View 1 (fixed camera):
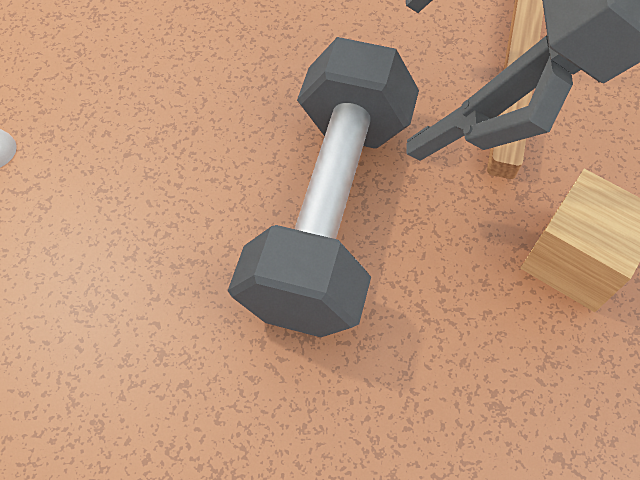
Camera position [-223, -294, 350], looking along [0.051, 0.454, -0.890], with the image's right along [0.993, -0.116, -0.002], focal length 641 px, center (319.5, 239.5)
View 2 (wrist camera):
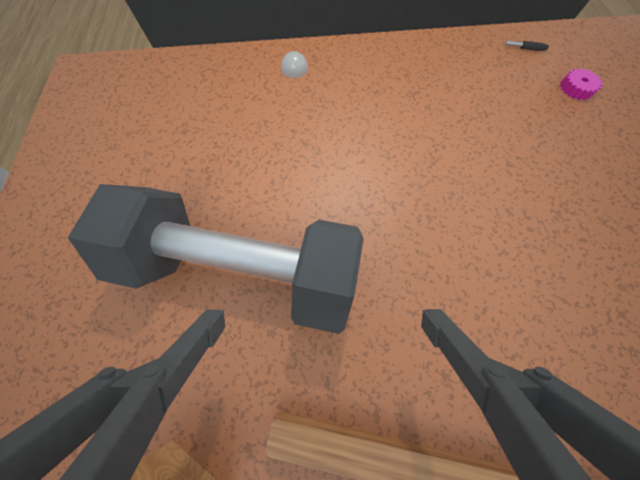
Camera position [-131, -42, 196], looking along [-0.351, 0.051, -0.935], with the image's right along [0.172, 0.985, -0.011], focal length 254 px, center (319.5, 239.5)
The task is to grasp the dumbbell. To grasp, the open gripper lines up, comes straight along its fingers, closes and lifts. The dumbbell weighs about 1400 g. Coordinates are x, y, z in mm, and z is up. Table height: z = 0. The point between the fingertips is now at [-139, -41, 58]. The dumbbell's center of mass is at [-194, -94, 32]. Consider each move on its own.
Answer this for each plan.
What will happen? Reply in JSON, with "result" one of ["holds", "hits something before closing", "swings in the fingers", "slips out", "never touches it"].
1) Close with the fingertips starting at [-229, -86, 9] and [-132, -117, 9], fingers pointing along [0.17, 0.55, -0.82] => {"result": "holds"}
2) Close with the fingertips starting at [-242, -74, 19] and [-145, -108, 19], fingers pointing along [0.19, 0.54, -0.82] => {"result": "holds"}
